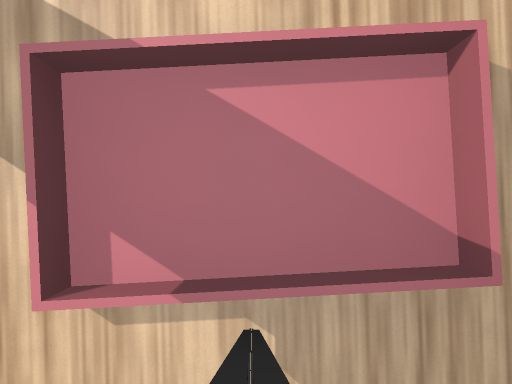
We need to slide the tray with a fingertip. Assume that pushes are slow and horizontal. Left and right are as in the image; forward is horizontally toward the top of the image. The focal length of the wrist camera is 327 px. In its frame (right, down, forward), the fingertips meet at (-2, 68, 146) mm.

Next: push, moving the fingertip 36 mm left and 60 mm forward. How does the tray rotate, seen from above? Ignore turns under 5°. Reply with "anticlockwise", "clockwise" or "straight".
clockwise

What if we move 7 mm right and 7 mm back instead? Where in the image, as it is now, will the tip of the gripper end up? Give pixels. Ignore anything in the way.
(267, 359)

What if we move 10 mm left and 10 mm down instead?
(229, 334)

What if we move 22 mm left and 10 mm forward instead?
(202, 320)
